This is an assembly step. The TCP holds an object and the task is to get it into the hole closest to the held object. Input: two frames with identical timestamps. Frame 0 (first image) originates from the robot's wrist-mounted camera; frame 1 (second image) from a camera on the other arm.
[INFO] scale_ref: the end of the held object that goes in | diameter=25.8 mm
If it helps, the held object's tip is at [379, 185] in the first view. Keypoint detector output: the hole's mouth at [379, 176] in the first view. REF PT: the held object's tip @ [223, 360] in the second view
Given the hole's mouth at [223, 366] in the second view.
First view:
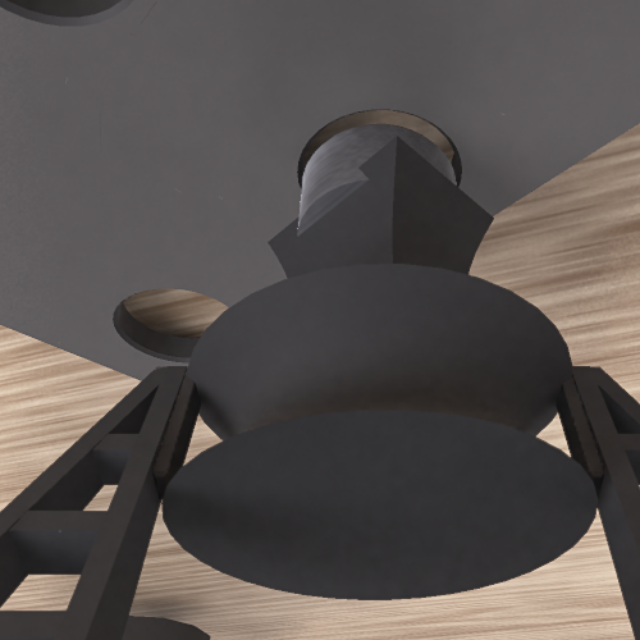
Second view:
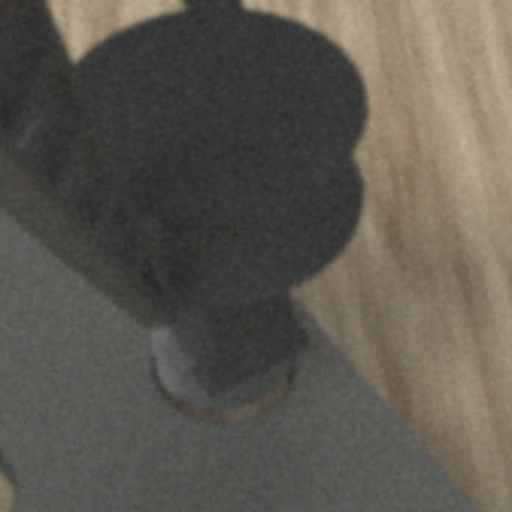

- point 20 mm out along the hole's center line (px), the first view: [381, 267]
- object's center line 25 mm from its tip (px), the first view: [378, 296]
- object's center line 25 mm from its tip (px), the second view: [217, 269]
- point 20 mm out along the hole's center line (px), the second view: [226, 295]
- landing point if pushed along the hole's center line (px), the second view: [223, 367]
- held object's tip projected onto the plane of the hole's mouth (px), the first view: [379, 176]
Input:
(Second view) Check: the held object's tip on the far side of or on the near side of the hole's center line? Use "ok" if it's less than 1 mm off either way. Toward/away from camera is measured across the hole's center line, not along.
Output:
ok
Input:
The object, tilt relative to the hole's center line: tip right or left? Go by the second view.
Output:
right
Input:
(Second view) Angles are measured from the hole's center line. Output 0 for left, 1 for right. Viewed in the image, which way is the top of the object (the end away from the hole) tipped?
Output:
0
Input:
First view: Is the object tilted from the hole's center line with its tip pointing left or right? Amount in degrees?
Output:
right, 1 deg
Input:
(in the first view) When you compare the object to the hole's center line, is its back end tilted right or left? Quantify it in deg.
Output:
left, 1 deg
